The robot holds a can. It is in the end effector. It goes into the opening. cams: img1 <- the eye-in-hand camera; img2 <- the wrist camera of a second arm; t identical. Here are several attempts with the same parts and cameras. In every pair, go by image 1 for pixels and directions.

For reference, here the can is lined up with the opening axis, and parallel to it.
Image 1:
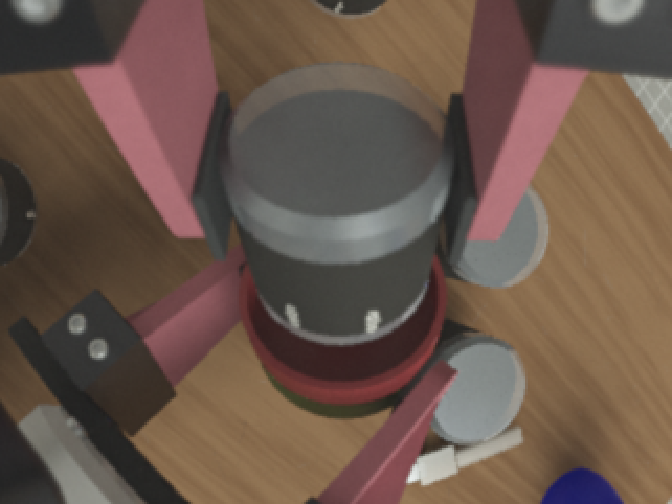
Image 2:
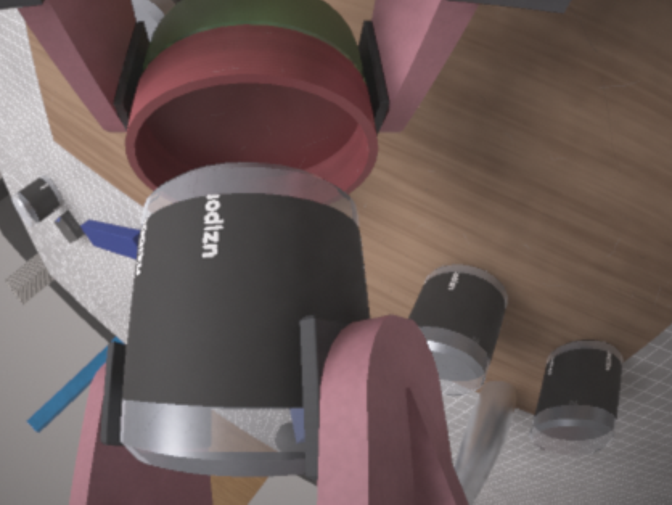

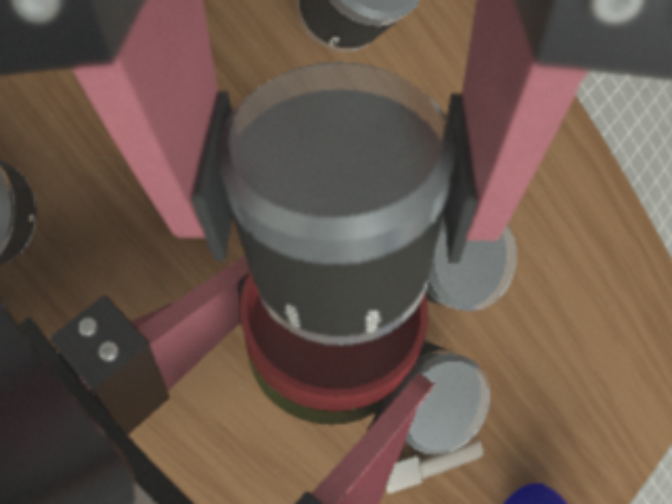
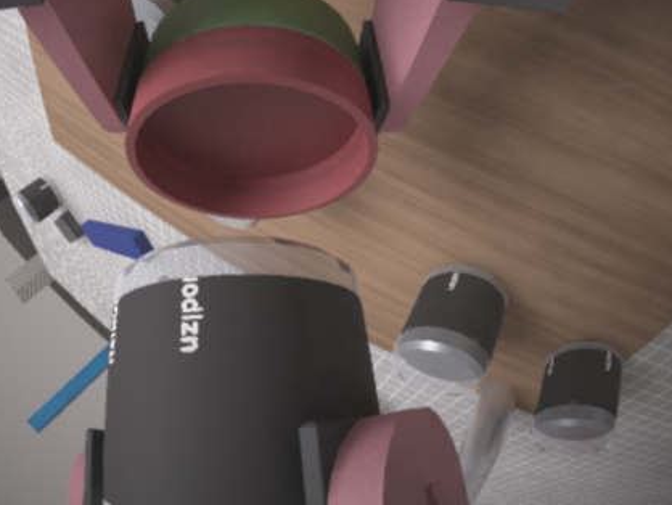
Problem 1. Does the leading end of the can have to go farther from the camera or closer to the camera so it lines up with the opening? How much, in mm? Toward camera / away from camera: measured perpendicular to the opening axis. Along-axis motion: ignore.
3 mm farther
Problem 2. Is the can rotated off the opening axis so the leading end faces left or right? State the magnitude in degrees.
5° right
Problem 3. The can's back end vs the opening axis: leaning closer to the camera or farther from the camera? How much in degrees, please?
2° closer
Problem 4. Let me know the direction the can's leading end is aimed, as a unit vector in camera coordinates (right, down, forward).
[-0.05, 0.56, 0.83]

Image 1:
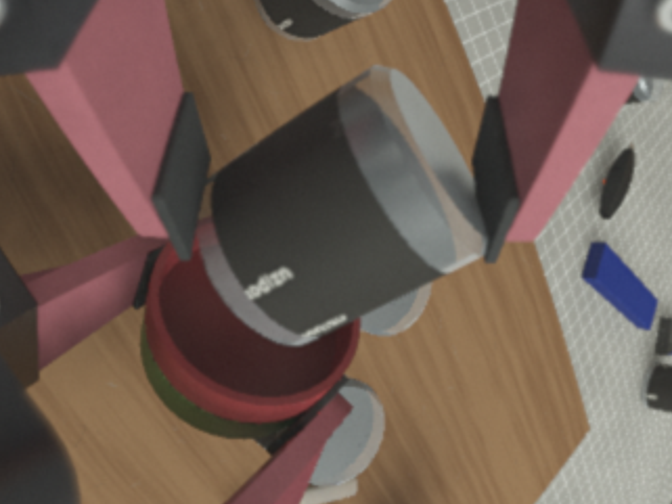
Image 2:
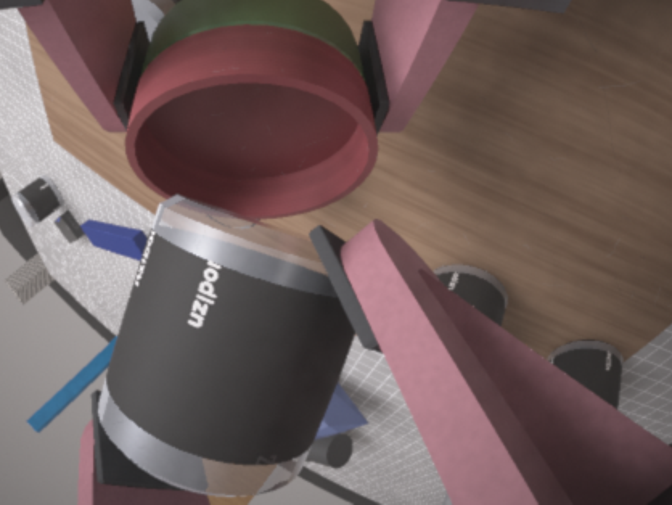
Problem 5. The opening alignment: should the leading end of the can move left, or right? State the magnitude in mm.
4 mm right
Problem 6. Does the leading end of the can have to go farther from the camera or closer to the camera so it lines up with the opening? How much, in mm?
1 mm farther
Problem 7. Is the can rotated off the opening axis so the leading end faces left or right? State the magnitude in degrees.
27° left
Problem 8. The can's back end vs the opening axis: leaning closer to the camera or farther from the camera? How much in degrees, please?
18° farther
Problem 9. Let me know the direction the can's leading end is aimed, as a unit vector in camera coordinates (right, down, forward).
[-0.83, 0.46, 0.31]

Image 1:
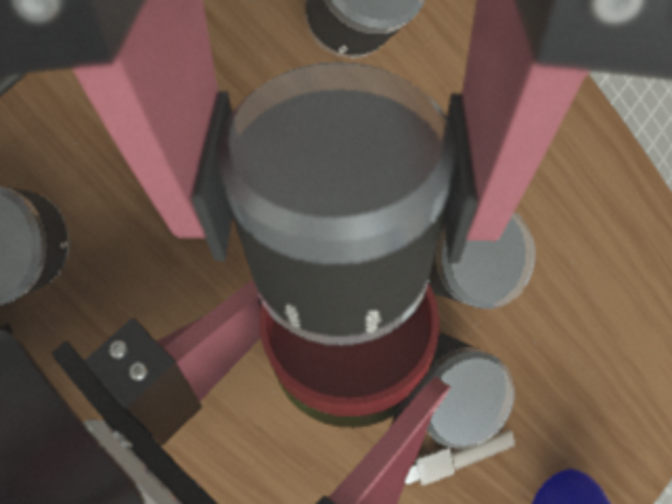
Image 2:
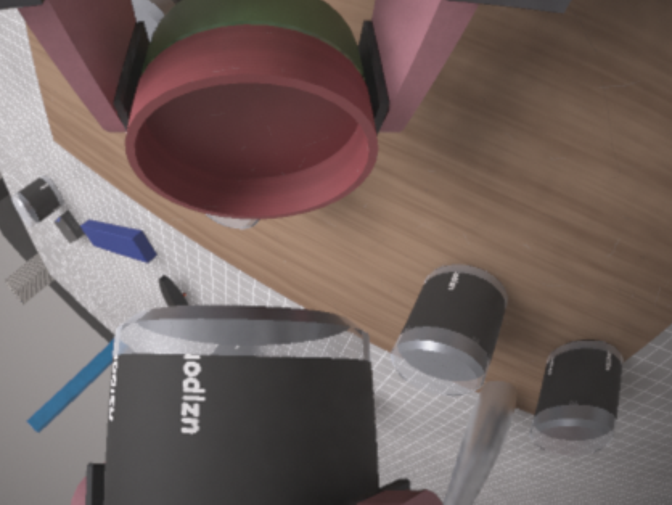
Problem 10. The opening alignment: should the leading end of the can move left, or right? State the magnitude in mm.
1 mm right
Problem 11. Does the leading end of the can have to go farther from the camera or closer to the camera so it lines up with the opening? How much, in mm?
2 mm farther
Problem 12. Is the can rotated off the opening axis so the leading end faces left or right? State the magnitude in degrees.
1° left
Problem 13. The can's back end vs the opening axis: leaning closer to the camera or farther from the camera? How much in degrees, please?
0°
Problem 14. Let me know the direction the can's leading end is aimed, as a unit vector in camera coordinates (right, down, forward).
[-0.05, 0.56, 0.83]

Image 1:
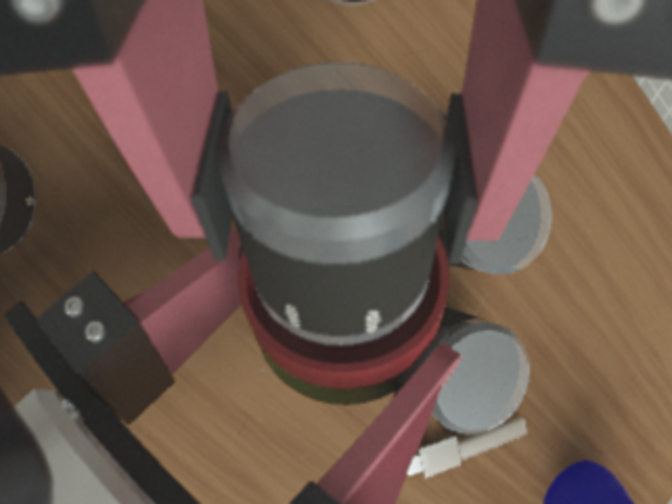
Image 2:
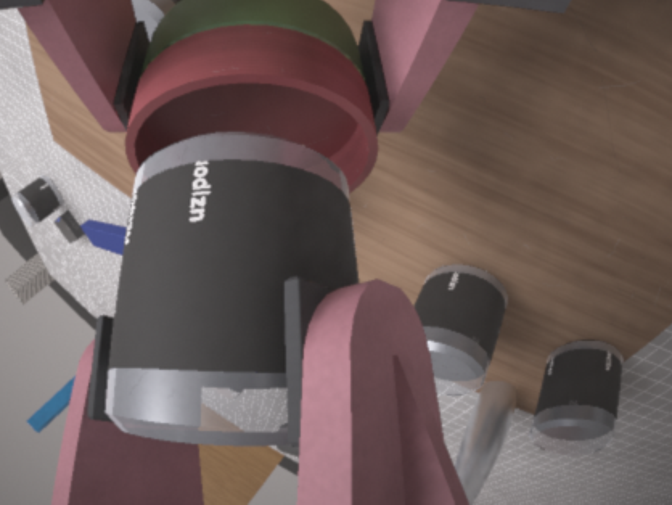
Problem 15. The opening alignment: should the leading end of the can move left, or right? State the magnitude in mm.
0 mm
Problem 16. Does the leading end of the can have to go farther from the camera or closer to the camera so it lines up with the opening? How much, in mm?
2 mm farther
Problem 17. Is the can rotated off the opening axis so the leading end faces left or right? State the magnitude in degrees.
0°
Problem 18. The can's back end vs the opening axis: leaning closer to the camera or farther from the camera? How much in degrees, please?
0°
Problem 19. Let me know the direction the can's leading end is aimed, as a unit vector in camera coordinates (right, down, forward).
[-0.05, 0.56, 0.83]
